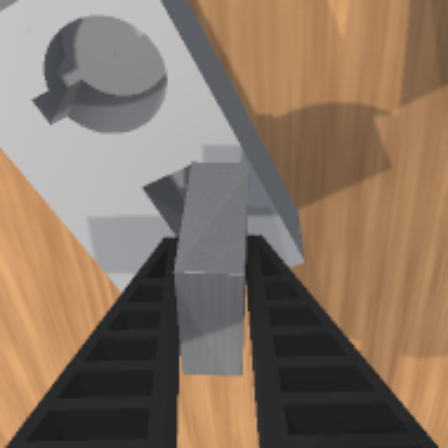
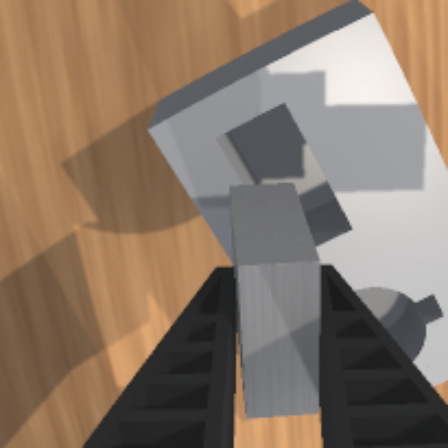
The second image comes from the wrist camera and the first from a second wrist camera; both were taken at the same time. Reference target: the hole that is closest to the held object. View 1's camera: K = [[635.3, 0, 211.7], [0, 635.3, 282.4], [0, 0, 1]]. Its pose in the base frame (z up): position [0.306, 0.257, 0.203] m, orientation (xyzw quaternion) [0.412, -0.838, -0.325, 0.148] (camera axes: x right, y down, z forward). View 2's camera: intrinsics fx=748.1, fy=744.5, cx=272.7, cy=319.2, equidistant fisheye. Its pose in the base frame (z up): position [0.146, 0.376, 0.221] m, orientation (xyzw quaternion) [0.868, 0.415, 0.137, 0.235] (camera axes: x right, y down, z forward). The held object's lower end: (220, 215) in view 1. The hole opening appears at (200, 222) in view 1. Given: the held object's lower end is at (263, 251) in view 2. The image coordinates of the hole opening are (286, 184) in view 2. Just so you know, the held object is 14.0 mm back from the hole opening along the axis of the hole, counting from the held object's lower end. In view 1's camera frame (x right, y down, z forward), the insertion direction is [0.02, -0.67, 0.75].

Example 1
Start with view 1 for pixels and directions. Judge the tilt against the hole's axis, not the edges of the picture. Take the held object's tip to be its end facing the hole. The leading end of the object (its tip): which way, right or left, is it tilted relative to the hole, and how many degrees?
Right, 3°
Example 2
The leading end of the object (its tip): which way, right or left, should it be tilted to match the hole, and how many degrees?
Left, 3°
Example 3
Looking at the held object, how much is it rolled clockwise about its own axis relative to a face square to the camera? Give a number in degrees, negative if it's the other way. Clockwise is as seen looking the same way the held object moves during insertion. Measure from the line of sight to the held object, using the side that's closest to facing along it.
-5
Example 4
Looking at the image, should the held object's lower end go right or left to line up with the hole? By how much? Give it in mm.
left, 6.3 mm
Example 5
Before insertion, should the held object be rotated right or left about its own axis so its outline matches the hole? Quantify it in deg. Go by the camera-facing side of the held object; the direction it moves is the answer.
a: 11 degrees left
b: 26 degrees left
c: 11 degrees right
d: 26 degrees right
b
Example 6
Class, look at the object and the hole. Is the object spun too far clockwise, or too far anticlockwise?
clockwise
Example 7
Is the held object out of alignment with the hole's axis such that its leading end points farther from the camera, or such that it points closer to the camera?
closer
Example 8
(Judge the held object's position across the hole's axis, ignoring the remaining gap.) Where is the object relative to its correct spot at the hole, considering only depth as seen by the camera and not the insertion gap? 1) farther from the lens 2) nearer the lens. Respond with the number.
2
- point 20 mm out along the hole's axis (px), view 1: (198, 260)
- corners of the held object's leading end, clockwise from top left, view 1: (191, 161), (248, 162), (246, 262), (196, 260)
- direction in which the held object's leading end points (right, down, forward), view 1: [0.06, -0.68, 0.73]
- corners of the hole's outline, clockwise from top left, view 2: (215, 138), (284, 102), (353, 229), (288, 260)
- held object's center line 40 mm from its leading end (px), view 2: (277, 328)
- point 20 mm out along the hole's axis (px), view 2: (291, 213)
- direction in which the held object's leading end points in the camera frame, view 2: [-0.09, -0.50, 0.86]
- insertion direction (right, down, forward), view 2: [-0.04, -0.52, 0.85]
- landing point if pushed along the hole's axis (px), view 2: (261, 228)
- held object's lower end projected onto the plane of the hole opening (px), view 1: (221, 189)
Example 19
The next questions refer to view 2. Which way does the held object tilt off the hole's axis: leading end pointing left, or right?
left
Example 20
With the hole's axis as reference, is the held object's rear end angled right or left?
right
